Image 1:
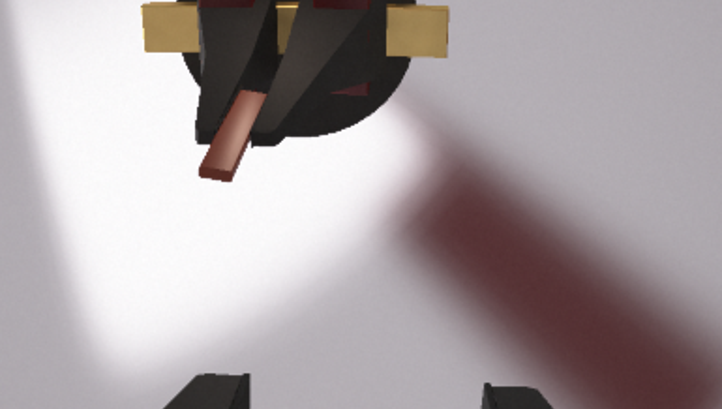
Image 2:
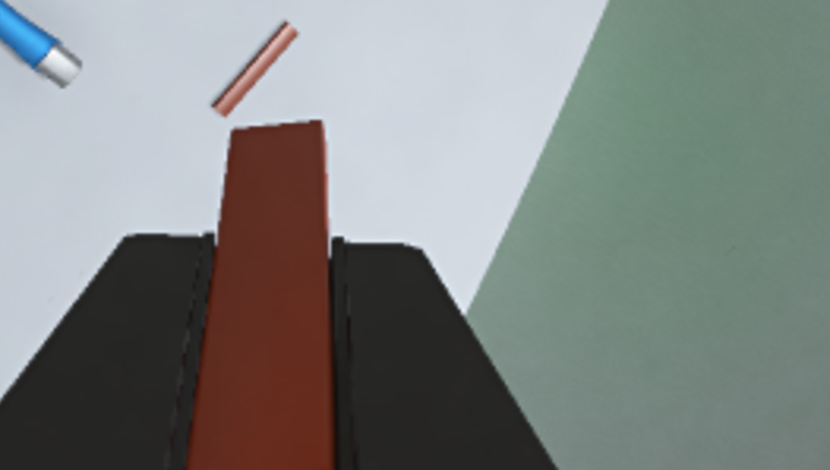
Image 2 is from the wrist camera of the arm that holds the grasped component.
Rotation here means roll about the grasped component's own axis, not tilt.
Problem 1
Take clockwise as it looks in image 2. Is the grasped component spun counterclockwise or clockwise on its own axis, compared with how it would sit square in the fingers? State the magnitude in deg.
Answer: counterclockwise, 8.8 degrees

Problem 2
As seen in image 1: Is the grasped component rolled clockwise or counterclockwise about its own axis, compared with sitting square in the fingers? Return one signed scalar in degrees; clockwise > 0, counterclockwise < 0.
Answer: +8.8

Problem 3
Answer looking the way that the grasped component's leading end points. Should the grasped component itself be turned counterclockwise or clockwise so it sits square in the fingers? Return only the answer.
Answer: clockwise

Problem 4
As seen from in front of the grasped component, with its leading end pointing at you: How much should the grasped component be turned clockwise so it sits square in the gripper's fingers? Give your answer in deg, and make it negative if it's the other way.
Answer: -8.8
